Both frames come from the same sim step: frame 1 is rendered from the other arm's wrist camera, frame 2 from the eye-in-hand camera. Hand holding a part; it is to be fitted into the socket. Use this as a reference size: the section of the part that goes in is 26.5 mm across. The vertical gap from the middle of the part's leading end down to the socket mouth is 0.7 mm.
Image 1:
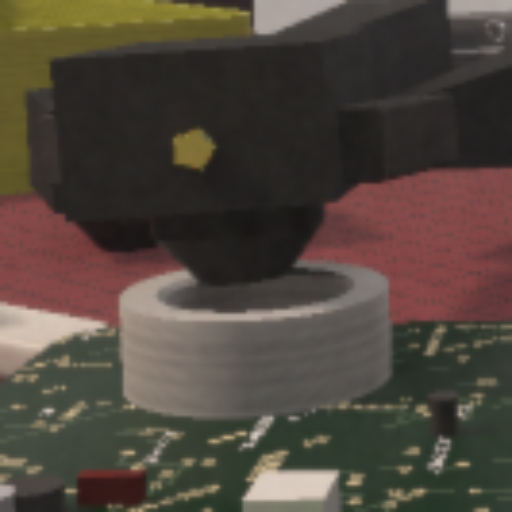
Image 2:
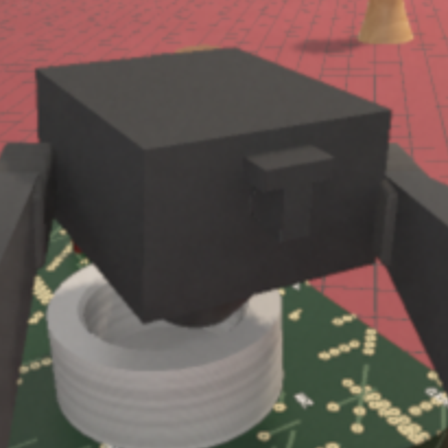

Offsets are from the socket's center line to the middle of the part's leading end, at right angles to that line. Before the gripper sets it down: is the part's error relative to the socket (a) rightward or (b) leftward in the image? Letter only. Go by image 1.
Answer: b
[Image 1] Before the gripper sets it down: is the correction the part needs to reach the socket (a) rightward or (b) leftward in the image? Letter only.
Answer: a
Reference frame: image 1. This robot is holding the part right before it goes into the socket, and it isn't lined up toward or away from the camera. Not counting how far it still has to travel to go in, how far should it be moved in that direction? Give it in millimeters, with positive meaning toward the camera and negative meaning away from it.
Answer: +5.7 mm
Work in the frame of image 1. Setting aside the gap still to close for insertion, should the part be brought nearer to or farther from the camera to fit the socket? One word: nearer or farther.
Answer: nearer
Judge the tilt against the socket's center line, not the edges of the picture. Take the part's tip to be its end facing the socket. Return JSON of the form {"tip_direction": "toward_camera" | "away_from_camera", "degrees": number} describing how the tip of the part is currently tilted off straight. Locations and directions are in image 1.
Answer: {"tip_direction": "toward_camera", "degrees": 4}
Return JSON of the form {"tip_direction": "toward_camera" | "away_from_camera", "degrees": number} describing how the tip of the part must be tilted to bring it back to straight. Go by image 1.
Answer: {"tip_direction": "away_from_camera", "degrees": 4}
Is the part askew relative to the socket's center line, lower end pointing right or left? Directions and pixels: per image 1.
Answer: Right
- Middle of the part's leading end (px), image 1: (244, 277)
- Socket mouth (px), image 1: (257, 288)
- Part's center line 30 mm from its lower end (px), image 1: (227, 92)
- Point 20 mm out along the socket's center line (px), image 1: (253, 164)
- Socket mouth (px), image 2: (163, 300)
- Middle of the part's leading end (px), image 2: (192, 305)
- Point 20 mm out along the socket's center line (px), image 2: (154, 193)
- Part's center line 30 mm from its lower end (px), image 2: (197, 136)
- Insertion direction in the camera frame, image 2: [0.07, 0.95, 0.30]
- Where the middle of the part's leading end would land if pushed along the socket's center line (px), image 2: (193, 308)
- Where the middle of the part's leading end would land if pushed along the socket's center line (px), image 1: (244, 281)
